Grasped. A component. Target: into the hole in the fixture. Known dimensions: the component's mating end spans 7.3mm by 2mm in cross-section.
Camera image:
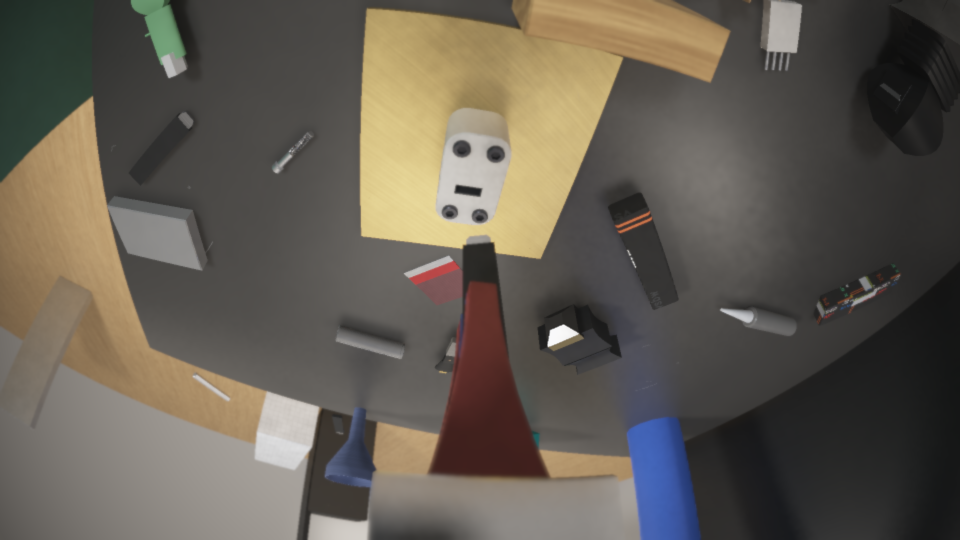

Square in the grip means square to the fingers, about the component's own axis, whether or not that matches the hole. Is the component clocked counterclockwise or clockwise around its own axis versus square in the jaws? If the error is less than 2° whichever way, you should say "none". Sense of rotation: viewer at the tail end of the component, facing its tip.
counterclockwise
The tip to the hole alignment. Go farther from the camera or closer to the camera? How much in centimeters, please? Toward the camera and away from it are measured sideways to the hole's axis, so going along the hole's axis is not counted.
closer, 0.12 cm
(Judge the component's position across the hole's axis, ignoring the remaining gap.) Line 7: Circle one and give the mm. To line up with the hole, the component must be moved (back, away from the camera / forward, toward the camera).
Forward, toward the camera, 1.2 mm
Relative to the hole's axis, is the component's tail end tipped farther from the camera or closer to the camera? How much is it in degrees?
closer, 10°
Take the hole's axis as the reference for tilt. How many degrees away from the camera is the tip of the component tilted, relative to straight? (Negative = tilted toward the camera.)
10°
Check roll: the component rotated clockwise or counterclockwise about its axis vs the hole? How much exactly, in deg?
counterclockwise, 16°
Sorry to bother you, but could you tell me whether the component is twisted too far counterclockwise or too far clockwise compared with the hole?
Counterclockwise
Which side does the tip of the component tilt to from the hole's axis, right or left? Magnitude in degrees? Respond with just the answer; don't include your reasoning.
left, 2°
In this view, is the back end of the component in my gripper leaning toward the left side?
No
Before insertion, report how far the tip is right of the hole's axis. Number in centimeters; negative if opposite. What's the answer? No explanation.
0.32
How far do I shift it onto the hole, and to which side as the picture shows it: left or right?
3.2 mm to the left
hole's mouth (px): (468, 190)
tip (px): (478, 237)
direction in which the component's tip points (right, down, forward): [-0.03, -0.63, 0.78]
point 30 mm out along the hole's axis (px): (466, 255)
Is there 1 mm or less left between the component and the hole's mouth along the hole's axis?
no
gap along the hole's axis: 2.13 cm
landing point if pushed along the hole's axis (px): (477, 193)
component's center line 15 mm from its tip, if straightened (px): (478, 275)
